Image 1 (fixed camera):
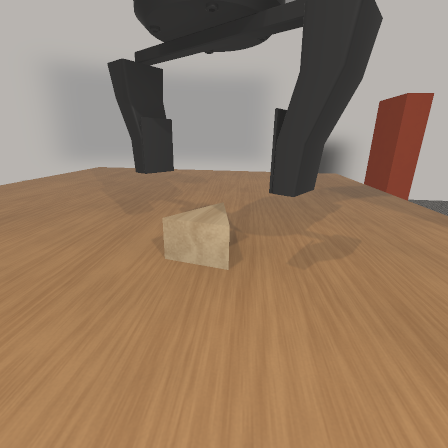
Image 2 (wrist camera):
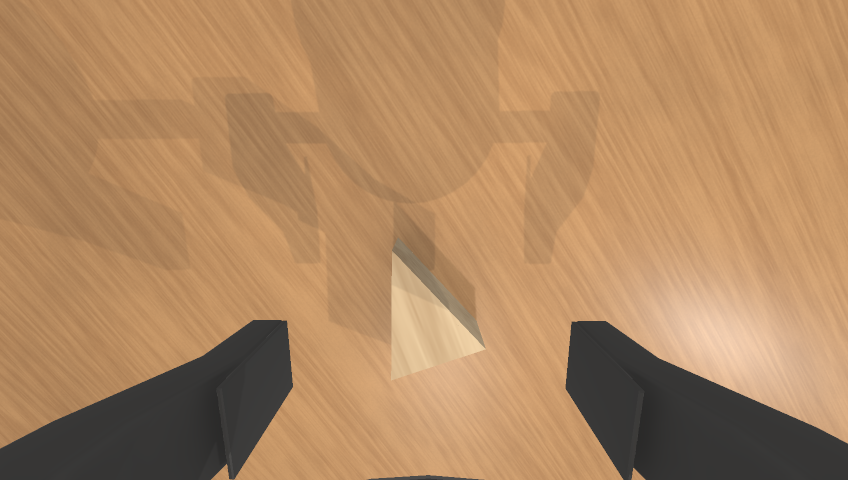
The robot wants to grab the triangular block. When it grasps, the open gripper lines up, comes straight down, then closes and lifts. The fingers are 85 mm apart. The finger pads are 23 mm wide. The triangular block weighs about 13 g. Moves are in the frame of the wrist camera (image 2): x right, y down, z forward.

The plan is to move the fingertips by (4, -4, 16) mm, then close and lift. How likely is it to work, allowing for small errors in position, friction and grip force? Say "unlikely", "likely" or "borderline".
unlikely

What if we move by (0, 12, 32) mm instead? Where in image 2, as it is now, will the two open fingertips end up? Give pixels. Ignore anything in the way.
(322, 356) and (533, 357)
